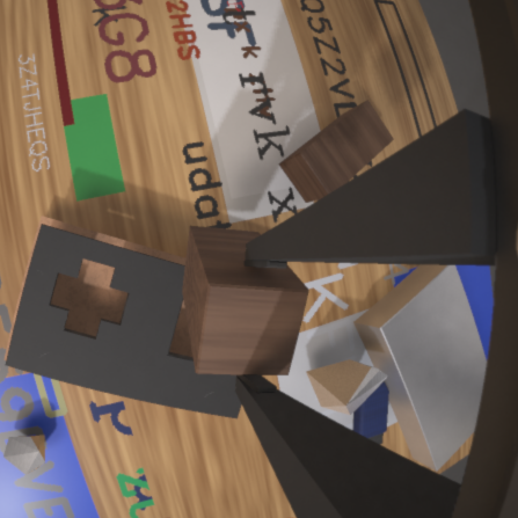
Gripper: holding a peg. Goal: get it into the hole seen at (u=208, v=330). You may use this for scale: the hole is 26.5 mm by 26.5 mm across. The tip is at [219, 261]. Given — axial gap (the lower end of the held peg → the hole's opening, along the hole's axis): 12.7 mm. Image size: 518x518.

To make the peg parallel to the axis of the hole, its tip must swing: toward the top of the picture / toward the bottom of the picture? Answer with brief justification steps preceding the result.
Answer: Tip at [219, 261]
50 mm back along its center line: [247, 323]
If it were straight, that would be at [274, 261]
The difference has a component of 66.7 px toward the bottom of the picture
At about 3.8 px/mm, that's 66.7 / 3.8 = 17.6 mm
Its rear end leans asin(17.6 / 50) = 21° that way, so its tip points toward the top of the picture
Answer: Down
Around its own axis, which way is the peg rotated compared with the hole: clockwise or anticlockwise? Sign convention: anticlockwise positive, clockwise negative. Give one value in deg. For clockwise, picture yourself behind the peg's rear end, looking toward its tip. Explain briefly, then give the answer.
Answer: Across its tip, its midline runs from [187, 258] to [251, 263]
Matched to the hole, that would run from [188, 252] to [249, 270]
So it's rolled about 12° anticlockwise
Answer: 12
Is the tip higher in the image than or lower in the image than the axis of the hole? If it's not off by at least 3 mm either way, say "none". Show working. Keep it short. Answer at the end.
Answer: Tip at [219, 261], hole at [208, 330]
Gap along the axis ≈ 12.7 mm
Pushed straight in, it lands at [210, 261]
Its miss has a component of 67.2 px toward the top of the picture
Scale that way ≈ 2.47 px/mm
Offset = 67.2 / 2.47 = 27.2 mm
Answer: Higher
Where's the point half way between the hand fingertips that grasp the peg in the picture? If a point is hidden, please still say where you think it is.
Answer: [248, 318]
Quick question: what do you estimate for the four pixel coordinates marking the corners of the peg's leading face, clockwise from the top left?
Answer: [191, 226], [256, 232], [246, 293], [183, 289]
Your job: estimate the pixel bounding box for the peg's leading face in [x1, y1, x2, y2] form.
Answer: [183, 226, 256, 293]
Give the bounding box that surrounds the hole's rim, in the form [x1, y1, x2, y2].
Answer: [168, 291, 246, 367]
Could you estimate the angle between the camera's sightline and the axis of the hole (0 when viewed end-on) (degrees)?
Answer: 18°
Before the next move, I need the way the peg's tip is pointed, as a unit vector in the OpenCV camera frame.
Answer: [-0.09, -0.29, 0.95]
